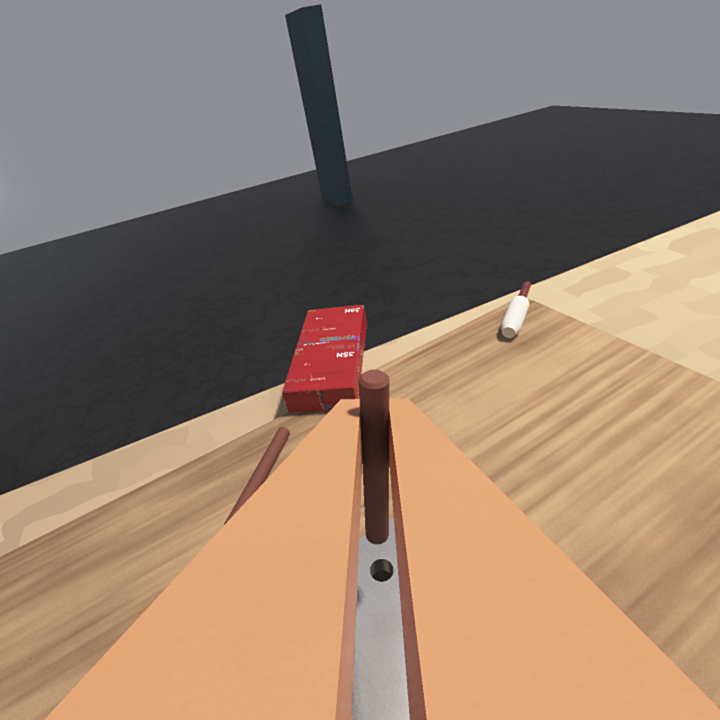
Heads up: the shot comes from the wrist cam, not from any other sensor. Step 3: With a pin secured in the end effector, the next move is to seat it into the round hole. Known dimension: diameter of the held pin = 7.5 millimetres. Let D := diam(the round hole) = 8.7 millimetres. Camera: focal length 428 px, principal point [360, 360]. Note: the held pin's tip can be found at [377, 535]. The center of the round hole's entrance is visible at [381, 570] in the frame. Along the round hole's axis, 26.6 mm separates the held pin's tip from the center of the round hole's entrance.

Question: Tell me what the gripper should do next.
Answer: Tilt the pin's tail end 3° to the left, pivoting on its leading end. Move the pin 4 mm further from the camera. Then push it straight in.
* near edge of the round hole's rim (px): [382, 581]
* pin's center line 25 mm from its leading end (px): [376, 483]
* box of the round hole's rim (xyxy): [369, 558, 393, 581]
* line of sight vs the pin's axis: 34°
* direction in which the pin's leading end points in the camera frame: [0.03, 0.83, 0.56]
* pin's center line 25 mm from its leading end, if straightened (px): [372, 483]
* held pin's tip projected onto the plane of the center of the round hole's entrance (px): [381, 580]
